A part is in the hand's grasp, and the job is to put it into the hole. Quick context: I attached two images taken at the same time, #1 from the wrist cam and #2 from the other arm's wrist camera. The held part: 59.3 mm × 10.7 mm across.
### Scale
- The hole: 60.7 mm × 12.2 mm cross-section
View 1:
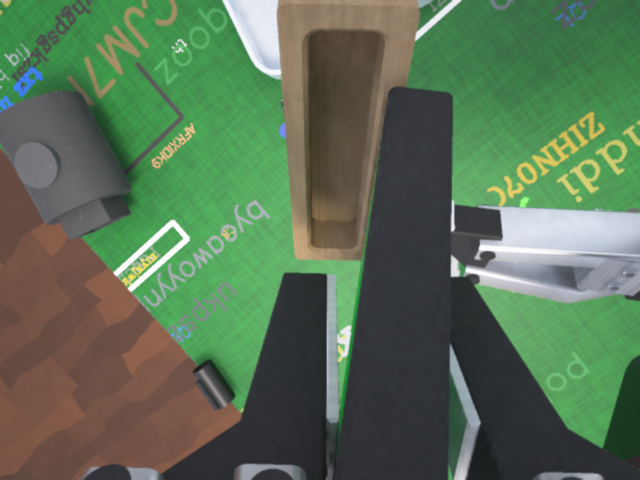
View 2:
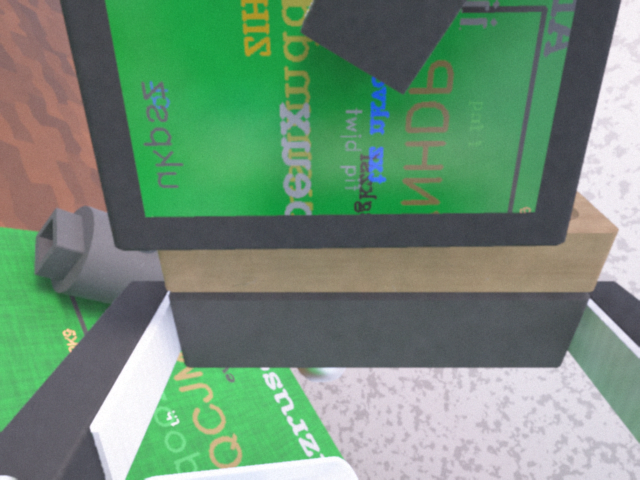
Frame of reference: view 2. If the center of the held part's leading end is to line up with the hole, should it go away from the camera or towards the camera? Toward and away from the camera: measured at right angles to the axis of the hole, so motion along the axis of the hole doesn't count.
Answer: Away
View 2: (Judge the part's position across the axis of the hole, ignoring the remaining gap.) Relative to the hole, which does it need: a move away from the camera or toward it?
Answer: away
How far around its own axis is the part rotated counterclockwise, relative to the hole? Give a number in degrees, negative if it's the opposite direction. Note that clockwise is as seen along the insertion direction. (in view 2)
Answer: 0
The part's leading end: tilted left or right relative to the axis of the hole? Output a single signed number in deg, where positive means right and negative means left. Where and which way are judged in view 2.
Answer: 2
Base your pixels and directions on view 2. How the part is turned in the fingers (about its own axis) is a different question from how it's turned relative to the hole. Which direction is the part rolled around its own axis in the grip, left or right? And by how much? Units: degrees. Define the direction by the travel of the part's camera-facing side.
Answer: 0°
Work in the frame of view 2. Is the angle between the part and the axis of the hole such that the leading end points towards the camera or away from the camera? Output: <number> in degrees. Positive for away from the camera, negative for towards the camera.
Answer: -8
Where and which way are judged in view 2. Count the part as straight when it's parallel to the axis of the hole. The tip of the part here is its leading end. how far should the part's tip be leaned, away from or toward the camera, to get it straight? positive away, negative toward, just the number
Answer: +8°
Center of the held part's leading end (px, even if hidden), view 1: x=395, y=200
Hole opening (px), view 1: x=338, y=172
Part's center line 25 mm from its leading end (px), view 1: x=385, y=302
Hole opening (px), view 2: x=378, y=199
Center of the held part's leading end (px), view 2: x=337, y=234
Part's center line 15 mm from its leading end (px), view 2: x=338, y=125
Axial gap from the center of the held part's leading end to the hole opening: 1.2 mm
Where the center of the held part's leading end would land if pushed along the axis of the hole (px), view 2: x=337, y=241
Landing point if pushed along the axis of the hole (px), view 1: x=395, y=195
